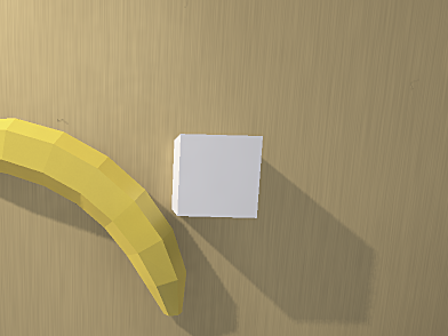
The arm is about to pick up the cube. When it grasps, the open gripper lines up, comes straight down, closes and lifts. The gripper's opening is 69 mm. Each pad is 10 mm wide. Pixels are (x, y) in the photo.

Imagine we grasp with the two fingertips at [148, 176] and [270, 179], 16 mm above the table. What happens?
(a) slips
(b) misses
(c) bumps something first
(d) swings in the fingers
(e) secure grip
e
